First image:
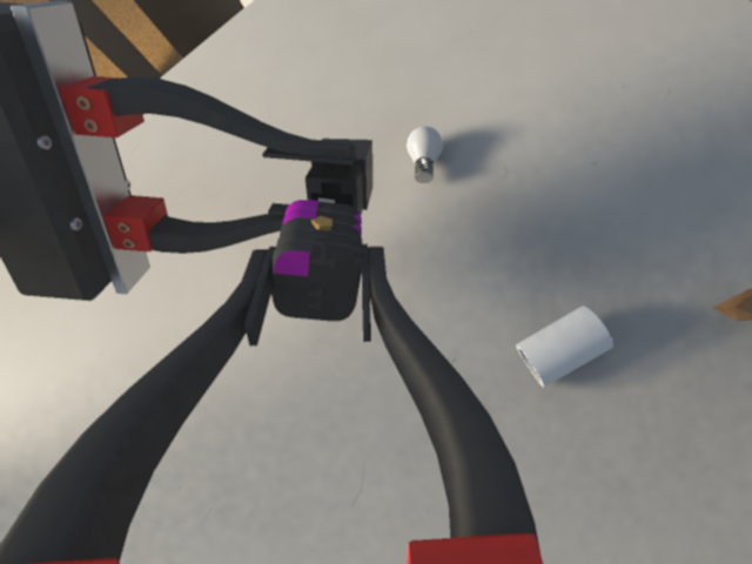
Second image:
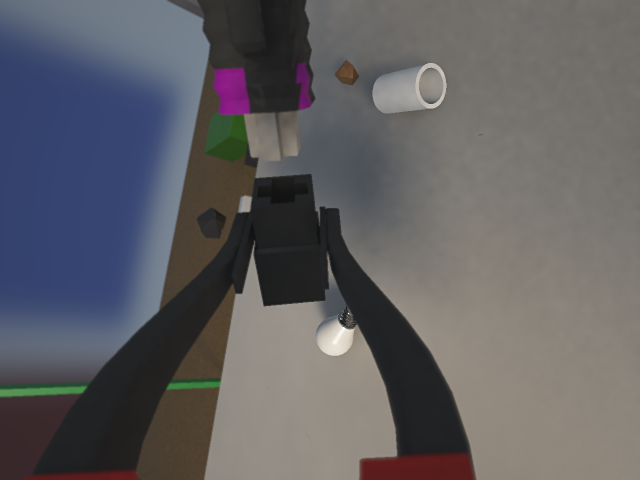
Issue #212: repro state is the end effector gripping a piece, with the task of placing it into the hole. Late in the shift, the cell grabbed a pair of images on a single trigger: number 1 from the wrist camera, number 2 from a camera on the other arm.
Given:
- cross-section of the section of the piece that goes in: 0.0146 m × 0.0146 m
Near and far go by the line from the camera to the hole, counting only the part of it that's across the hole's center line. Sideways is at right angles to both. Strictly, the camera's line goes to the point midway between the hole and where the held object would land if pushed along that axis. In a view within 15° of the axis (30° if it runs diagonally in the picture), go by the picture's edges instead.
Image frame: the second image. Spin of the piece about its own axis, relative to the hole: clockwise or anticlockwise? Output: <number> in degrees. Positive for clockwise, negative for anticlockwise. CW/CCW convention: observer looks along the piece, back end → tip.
9.5
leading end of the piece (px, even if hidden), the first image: [324, 216]
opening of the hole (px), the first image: [332, 202]
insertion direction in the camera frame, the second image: [0.03, 0.81, 0.58]
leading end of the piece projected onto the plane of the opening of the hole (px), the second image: [280, 190]
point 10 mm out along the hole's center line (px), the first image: [327, 214]
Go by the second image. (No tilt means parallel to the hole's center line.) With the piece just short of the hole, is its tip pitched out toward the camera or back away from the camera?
Out toward the camera
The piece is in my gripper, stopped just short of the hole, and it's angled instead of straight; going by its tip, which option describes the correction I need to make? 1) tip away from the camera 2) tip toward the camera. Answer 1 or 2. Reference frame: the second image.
1
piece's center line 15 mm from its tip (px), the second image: [269, 104]
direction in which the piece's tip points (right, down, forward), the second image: [0.06, 0.88, 0.47]
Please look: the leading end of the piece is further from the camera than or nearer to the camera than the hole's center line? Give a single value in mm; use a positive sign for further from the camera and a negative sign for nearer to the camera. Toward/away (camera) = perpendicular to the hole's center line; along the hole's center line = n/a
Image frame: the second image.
-0.2
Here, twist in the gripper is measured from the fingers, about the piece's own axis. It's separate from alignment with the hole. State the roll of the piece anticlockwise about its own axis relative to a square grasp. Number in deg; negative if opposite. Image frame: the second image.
-9.5
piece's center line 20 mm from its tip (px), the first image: [321, 243]
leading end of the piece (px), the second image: [276, 154]
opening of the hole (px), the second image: [282, 189]
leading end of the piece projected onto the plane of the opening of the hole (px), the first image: [331, 200]
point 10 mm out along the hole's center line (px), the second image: [279, 162]
